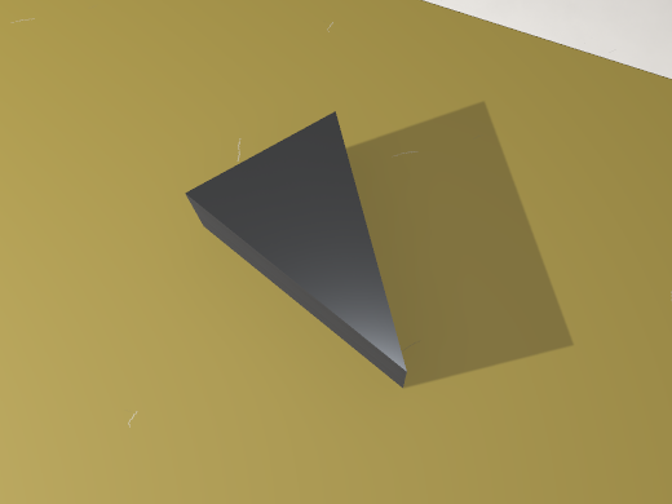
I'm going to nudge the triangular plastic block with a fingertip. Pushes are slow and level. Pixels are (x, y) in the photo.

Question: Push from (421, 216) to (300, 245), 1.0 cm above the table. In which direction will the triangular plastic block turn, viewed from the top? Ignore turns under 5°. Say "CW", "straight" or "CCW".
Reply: straight
